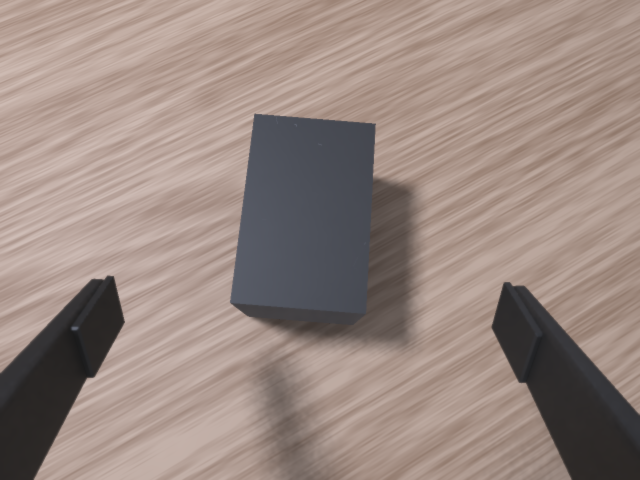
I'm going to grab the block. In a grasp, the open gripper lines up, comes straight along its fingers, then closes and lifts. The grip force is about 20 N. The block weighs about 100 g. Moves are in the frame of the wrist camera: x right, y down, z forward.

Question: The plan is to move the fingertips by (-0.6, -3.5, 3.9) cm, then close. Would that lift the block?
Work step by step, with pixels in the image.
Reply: Open fingertips: (153, 179) and (434, 184)
Their height above the table: 4.2 cm
Way in: clear.
The fingers overlap it by 0.9 cm from their tips.
Width at the pads: 4.1 cm
Once gripped, the pads press on it head-on.
Weight: about 100 g
Center of mass: (307, 227)
The pads can hold that.
Answer: Yes

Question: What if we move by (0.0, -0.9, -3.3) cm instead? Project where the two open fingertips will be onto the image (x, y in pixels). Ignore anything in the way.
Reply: (38, 271) and (567, 280)

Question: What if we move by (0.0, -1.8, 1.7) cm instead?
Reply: (146, 227) and (473, 233)

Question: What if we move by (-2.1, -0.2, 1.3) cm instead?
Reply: (63, 284) and (402, 289)

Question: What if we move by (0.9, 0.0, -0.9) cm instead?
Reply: (143, 304) and (551, 310)

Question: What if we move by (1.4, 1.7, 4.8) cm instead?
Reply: (219, 329) and (483, 333)

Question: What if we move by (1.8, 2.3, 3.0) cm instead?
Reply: (219, 359) and (516, 363)
